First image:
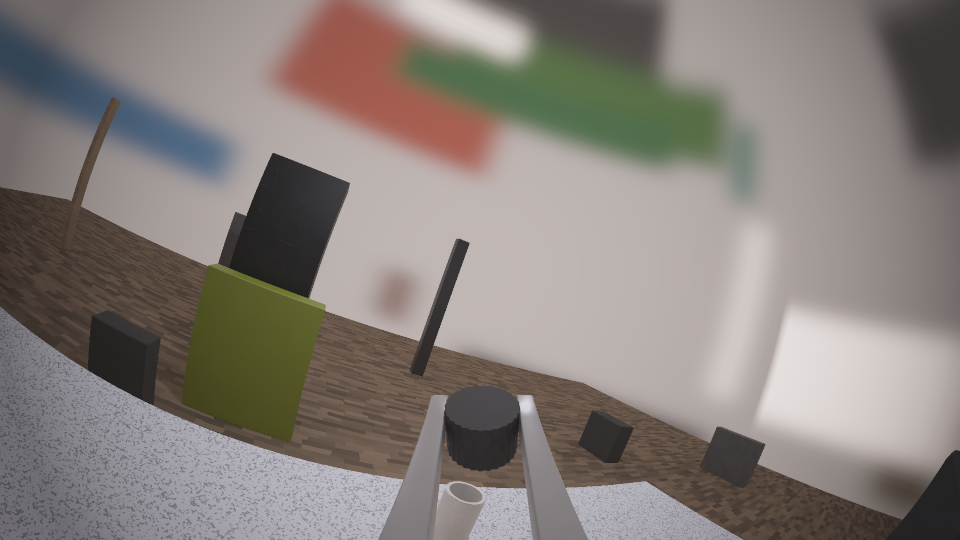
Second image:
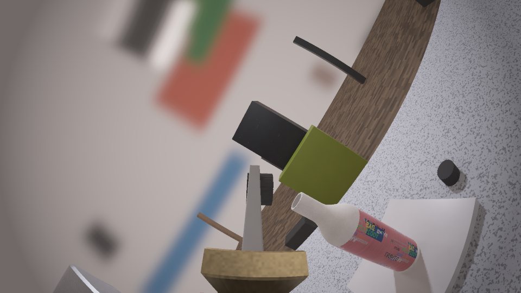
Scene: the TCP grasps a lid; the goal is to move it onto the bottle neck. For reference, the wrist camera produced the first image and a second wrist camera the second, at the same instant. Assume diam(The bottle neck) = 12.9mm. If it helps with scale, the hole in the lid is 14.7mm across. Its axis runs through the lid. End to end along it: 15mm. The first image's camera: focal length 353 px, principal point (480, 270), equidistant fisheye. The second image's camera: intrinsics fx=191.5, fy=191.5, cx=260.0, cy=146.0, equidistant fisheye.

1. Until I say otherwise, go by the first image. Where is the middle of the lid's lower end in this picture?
(482, 446)
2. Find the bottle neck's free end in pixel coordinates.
(466, 492)
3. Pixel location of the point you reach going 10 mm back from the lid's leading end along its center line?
(482, 420)
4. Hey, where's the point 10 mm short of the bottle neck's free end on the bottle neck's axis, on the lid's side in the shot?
(477, 466)
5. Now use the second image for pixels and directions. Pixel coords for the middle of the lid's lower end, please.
(271, 189)
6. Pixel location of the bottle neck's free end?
(296, 200)
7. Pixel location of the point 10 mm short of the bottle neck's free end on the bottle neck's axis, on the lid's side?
(283, 193)
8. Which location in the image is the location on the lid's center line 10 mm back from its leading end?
(255, 189)
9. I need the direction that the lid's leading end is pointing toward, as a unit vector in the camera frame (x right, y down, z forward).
[1.00, 0.05, 0.04]
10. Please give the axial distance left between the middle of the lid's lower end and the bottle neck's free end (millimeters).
17
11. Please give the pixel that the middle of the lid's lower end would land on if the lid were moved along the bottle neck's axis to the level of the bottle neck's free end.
(295, 202)
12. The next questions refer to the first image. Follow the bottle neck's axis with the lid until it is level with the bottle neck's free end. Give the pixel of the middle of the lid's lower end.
(462, 493)
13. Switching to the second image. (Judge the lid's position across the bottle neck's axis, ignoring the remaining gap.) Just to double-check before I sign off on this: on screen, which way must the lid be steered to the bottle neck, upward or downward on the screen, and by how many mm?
Upward, 2 mm
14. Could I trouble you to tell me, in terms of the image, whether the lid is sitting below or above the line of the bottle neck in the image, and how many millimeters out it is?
Below, 2 mm
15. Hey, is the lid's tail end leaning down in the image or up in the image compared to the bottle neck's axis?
down
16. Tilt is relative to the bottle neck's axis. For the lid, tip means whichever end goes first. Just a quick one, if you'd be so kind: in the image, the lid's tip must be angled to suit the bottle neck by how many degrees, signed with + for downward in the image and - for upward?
+28°
